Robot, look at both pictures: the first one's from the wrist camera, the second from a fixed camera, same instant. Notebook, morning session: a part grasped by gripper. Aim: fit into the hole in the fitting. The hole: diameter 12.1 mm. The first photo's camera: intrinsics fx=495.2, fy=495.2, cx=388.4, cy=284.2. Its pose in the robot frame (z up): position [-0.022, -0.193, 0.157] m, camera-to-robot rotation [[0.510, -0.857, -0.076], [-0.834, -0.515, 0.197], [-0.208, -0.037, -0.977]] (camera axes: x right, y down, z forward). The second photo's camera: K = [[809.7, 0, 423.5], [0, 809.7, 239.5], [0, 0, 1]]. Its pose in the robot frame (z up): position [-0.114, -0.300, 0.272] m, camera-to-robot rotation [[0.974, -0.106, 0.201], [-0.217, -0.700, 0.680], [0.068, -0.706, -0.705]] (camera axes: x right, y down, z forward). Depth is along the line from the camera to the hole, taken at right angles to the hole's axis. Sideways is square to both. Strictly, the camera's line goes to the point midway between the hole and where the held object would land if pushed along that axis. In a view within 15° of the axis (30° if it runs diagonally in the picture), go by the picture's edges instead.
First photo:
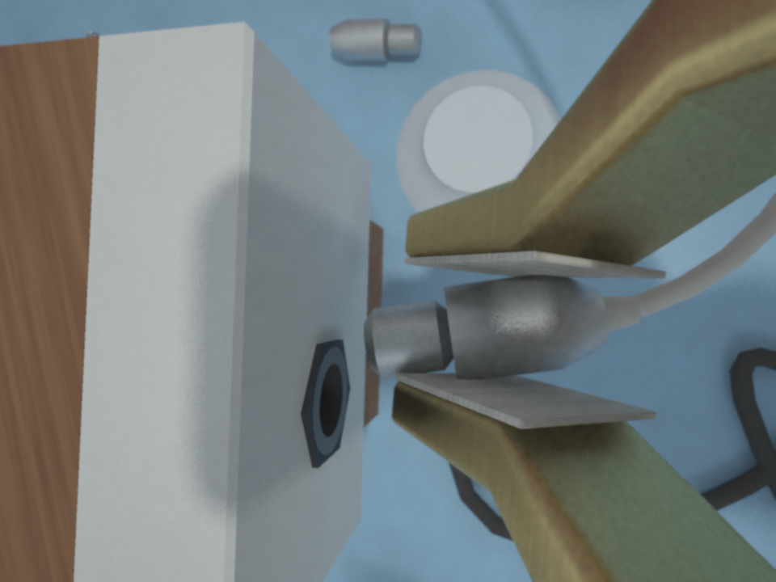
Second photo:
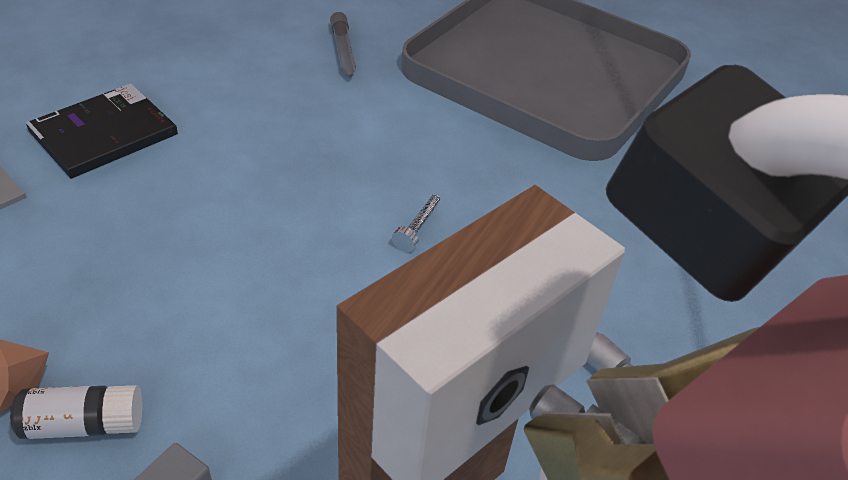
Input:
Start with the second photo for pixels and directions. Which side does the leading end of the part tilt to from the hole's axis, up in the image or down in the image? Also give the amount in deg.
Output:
5 degrees down
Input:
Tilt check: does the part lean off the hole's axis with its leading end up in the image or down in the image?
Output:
Down
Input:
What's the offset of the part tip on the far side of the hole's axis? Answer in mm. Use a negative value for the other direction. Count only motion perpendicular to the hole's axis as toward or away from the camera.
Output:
7
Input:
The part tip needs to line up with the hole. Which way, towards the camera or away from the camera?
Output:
Towards
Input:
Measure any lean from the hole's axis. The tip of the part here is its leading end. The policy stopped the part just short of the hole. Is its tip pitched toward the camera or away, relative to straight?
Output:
Its tip is pitched toward the camera.
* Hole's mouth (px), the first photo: (331, 399)
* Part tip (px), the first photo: (368, 344)
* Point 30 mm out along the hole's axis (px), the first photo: (517, 412)
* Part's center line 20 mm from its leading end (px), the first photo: (486, 329)
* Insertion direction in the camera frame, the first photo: [-0.98, -0.02, 0.21]
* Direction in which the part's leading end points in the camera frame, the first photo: [-0.98, 0.14, 0.11]
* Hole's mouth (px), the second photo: (504, 396)
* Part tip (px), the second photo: (537, 397)
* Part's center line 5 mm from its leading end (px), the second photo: (551, 407)
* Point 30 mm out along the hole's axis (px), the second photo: (584, 468)
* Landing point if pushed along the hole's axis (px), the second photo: (523, 385)
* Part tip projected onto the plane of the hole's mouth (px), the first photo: (338, 343)
